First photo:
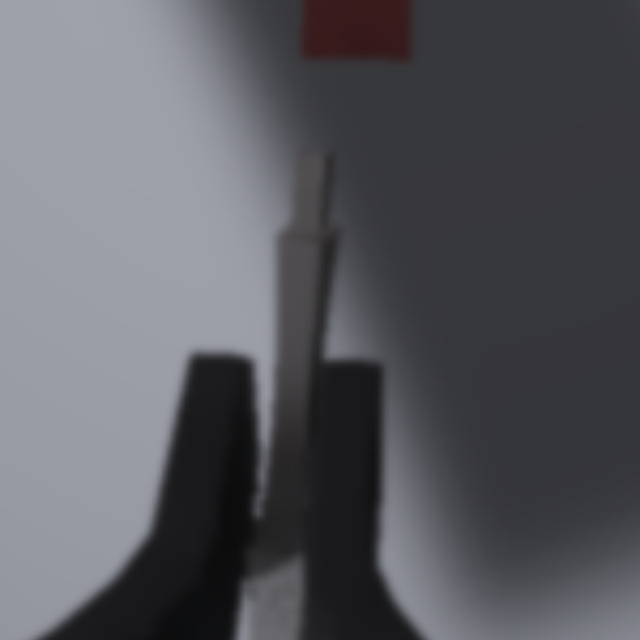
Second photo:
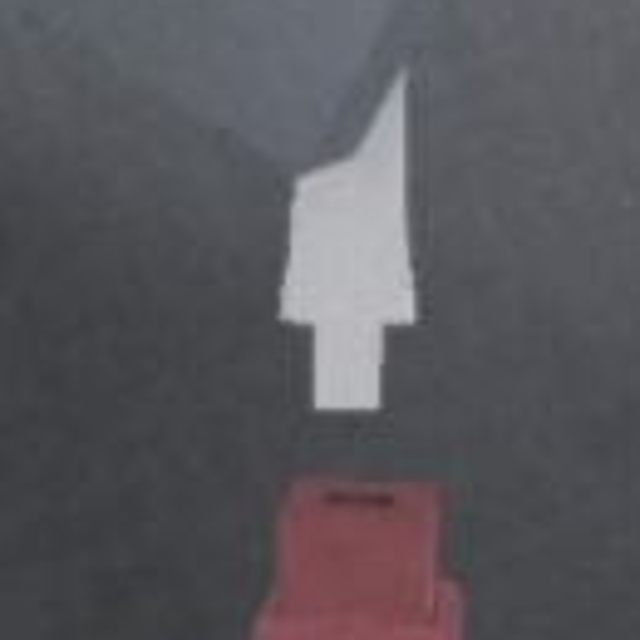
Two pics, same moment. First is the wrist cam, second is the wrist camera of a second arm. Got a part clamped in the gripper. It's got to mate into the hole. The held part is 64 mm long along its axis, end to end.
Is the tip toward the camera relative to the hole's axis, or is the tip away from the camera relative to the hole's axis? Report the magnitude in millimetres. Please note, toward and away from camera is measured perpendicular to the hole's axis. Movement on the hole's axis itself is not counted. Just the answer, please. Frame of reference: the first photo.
toward, 0.5 mm

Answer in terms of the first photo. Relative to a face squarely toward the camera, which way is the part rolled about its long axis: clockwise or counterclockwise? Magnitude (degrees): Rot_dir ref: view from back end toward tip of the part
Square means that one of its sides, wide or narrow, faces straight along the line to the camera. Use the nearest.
Unclear from this view: probably between 19° clockwise and 18° counterclockwise. A closer look or another angle would help.

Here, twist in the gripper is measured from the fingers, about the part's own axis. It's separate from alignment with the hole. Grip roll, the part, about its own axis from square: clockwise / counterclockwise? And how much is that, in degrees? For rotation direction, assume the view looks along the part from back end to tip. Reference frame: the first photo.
counterclockwise, 6°

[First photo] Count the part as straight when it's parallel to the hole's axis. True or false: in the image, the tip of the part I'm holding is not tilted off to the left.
True

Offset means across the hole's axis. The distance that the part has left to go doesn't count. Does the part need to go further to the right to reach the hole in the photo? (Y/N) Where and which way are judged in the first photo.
Y
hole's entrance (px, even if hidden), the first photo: [357, 55]
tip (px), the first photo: [315, 152]
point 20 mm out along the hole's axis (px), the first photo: [351, 336]
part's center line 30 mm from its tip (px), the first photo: [287, 551]
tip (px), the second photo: [346, 403]
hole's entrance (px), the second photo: [360, 499]
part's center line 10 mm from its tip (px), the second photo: [348, 236]
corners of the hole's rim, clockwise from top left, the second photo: [330, 492], [394, 495], [391, 506], [325, 503]
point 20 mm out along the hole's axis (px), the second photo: [365, 173]
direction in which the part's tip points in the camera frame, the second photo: [-0.03, 1.00, 0.09]
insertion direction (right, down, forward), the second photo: [-0.03, 1.00, 0.03]
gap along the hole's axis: 6.7 mm
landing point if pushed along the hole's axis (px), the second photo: [346, 512]
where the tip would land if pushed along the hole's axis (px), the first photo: [317, 55]
